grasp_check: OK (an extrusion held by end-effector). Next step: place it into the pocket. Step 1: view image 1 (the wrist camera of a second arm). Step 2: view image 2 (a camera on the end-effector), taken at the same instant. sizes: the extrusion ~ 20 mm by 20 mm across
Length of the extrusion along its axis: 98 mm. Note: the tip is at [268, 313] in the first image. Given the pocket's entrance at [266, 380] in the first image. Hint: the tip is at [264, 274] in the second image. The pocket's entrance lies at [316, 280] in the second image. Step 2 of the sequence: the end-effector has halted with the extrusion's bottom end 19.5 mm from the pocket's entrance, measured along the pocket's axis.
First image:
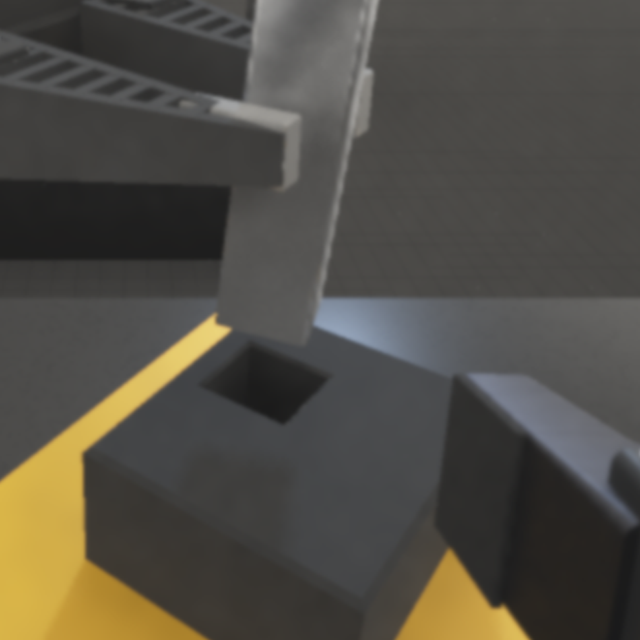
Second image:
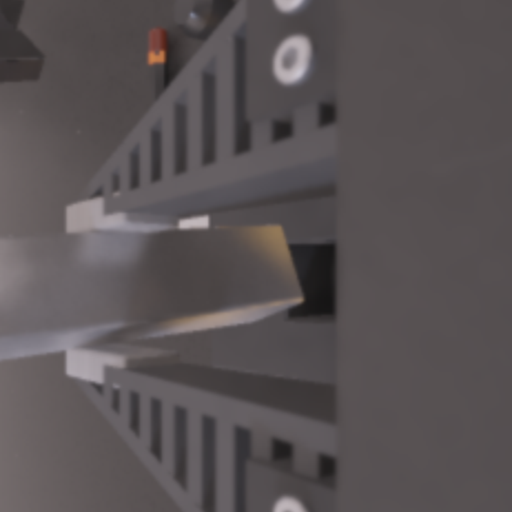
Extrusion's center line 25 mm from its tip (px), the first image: [284, 211]
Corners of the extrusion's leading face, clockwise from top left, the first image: [235, 282], [320, 302], [305, 347], [212, 324]
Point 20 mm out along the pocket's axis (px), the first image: [273, 307]
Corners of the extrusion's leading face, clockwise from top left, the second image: [229, 252], [279, 221], [304, 301], [249, 323]
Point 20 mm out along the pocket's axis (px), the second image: [262, 282]
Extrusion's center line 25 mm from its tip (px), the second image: [183, 282]
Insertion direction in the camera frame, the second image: [0.86, -0.03, 0.51]
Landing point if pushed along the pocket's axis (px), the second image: [316, 273]
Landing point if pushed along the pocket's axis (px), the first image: [261, 384]

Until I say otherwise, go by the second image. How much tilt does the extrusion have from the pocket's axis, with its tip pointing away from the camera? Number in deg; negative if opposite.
-2

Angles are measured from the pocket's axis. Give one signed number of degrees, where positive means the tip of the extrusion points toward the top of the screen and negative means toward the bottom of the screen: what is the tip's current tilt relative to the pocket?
3

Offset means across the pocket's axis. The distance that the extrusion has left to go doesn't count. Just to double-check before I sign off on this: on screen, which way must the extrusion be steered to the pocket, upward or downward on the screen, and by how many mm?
Downward, 1.9 mm

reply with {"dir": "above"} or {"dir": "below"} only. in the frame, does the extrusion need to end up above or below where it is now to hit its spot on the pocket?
{"dir": "below"}

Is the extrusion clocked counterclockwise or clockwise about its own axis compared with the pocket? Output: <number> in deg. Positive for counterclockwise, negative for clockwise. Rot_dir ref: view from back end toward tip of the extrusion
18

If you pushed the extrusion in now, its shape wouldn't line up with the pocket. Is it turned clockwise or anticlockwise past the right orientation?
It's turned anticlockwise past it.

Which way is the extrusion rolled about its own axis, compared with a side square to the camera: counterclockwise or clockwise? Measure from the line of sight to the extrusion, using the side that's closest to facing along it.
Counterclockwise

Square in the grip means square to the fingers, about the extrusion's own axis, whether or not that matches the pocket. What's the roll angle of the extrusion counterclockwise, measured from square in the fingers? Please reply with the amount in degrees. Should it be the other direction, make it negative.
18

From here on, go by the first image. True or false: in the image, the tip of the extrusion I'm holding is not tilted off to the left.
False

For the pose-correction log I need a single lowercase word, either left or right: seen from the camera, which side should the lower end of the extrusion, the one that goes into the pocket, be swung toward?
right
